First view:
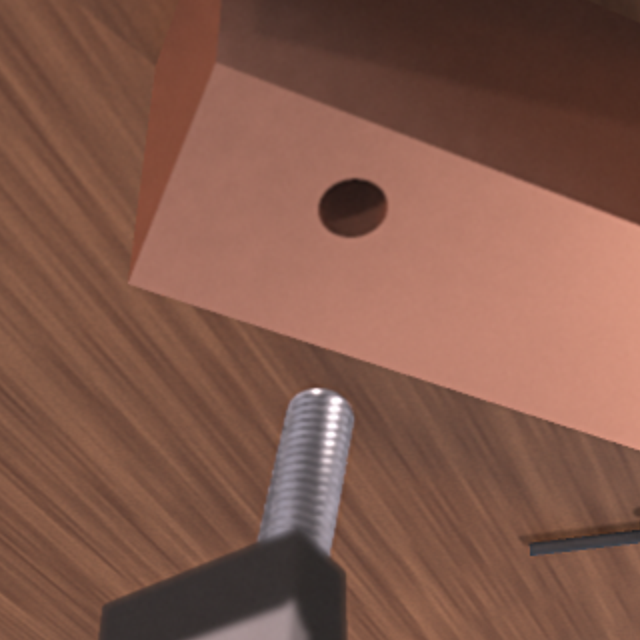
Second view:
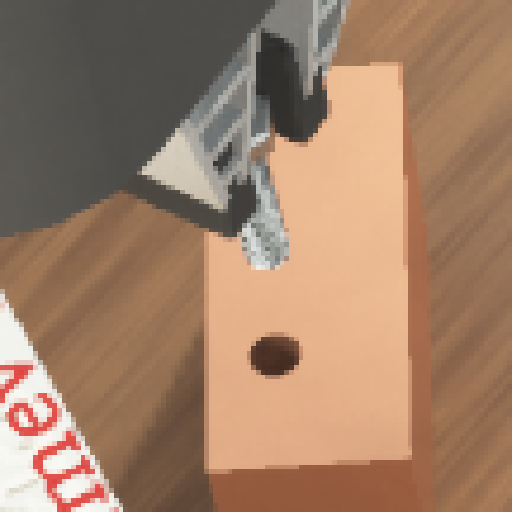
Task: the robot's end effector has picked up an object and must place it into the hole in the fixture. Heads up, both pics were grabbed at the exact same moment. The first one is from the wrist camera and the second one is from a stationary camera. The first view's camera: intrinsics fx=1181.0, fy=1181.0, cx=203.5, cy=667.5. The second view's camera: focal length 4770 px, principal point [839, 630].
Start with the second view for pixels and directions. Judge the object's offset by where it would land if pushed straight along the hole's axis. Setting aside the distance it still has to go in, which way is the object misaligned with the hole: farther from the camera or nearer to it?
Nearer
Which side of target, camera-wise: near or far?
Near.
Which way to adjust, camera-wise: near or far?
Far.
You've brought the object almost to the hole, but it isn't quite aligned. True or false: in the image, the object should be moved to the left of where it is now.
True
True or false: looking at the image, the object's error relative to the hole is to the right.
True
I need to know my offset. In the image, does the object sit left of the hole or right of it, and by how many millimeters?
Right of it, 1.7 mm
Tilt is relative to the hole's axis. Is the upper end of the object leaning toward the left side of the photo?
Yes
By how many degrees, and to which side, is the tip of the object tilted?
2° to the right
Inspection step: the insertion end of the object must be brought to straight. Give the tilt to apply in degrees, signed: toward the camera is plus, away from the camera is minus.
9°
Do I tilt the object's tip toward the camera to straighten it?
Yes.
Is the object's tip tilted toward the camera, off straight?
No.
